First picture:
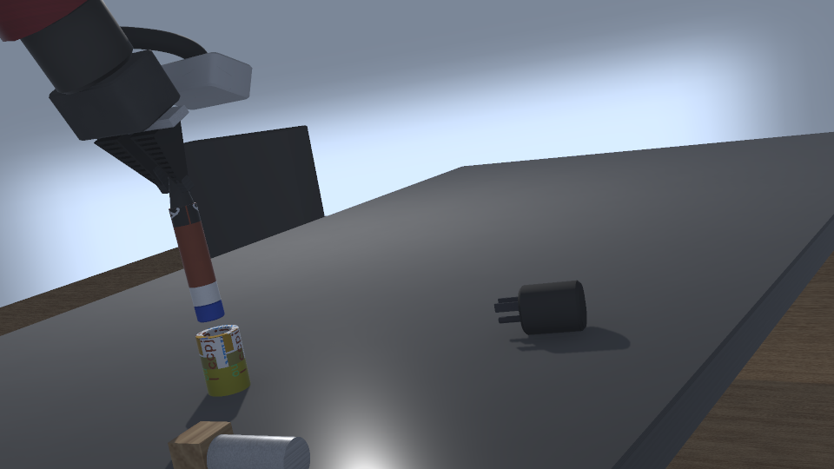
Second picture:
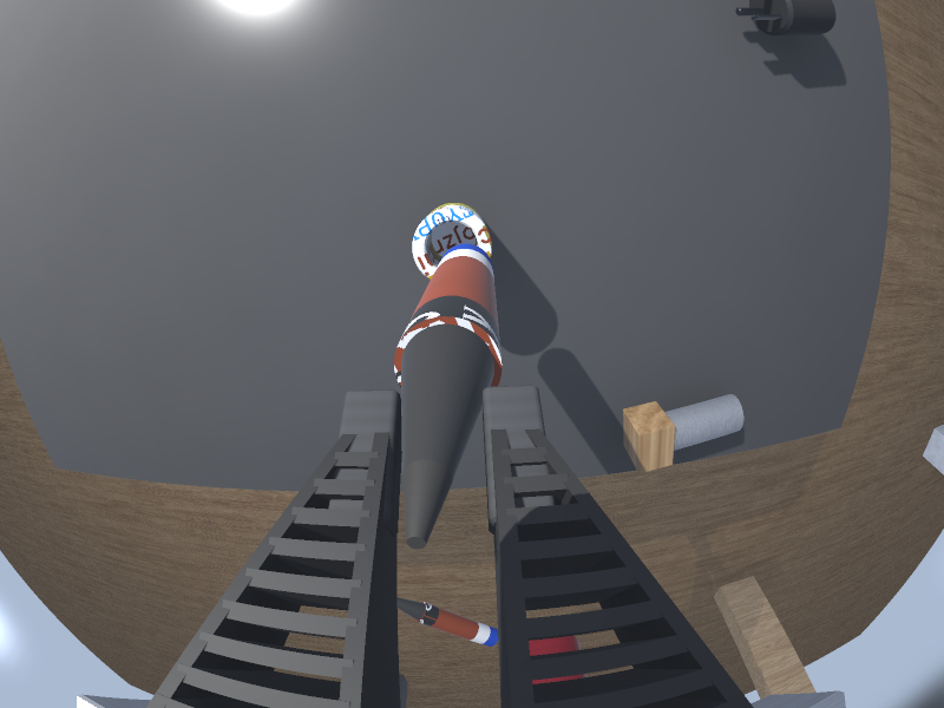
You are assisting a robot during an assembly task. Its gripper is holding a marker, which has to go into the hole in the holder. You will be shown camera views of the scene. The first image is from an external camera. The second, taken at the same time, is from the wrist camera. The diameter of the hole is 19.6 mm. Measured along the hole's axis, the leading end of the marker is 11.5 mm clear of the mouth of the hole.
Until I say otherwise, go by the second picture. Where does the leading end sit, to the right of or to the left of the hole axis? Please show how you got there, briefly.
Leading end at (466, 269), hole at (452, 247)
Gap along the axis ≈ 11.5 mm
Pushed straight in, it lands at (465, 263)
Its miss has a component of 13.7 px to the right
Scale that way ≈ 2.66 px/mm
Offset = 13.7 / 2.66 = 5.2 mm
Final answer: right

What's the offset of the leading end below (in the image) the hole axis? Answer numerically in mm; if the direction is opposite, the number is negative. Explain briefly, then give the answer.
Leading end at (466, 269), hole at (452, 247)
Gap along the axis ≈ 11.5 mm
Pushed straight in, it lands at (465, 263)
Its miss has a component of 15.5 px toward the bottom of the picture
Scale that way ≈ 2.6 px/mm
Offset = 15.5 / 2.6 = 6.0 mm
Final answer: 6.0

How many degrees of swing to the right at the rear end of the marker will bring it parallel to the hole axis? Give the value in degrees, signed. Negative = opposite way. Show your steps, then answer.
Leading end at (466, 269)
50 mm back along its center line: (457, 314)
If it were straight, that would be at (468, 313)
The difference has a component of 10.6 px to the left
At about 4.22 px/mm, that's 10.6 / 4.22 = 2.5 mm
Its rear end leans asin(2.5 / 50) = 3° that way, so its leading end points to the right
Final answer: 3
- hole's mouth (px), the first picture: (217, 331)
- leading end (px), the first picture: (211, 318)
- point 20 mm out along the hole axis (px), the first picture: (210, 303)
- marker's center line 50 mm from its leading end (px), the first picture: (193, 248)
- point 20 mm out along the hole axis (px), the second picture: (450, 257)
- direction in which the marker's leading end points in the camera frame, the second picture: [0.03, -0.40, 0.92]
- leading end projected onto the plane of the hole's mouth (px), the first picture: (215, 334)

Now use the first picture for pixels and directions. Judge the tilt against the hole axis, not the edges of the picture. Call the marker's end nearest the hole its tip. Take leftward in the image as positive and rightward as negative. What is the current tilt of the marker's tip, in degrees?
-2°

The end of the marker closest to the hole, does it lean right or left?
It leans right.

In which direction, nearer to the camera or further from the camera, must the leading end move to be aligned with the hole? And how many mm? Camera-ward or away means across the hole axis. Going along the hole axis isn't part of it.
further, 7.7 mm
